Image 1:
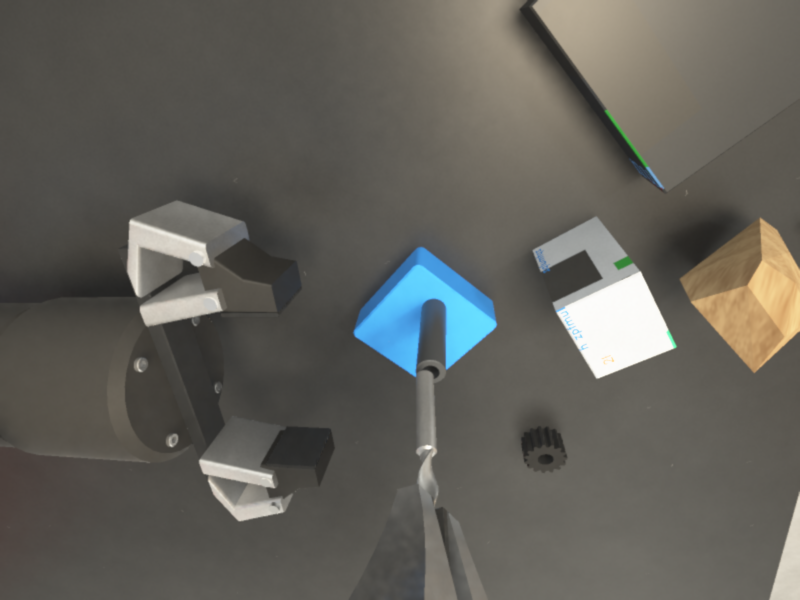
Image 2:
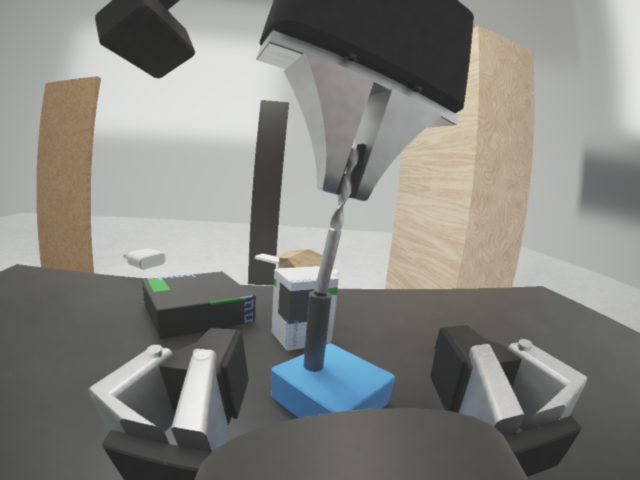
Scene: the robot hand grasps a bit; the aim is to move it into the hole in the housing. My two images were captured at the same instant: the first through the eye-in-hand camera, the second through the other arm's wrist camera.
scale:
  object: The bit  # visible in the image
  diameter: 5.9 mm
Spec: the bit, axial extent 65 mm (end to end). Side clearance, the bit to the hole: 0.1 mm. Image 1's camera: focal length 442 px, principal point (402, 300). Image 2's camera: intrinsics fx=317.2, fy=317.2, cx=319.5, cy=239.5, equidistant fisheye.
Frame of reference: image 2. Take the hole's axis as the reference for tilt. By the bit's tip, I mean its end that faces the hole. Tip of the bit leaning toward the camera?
Yes
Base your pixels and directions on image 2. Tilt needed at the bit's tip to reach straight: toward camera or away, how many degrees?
Away, 4°
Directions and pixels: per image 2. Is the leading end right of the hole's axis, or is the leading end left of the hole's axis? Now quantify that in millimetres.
Left, 0.1 mm
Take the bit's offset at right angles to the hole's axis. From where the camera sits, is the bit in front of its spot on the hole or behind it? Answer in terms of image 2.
in front
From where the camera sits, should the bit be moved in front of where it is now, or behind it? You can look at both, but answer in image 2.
behind
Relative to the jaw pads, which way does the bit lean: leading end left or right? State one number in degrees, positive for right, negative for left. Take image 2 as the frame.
0
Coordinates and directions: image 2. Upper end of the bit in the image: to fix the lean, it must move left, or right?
left
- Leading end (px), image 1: (424, 375)
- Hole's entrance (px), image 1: (430, 372)
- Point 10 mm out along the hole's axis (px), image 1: (429, 393)
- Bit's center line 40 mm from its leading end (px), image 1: (427, 489)
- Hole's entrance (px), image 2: (320, 293)
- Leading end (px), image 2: (320, 292)
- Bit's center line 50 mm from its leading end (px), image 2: (346, 182)
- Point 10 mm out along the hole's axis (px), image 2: (322, 273)
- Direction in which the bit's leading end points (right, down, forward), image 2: [-0.22, 0.97, 0.13]
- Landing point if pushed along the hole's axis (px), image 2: (320, 295)
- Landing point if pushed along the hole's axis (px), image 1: (424, 372)
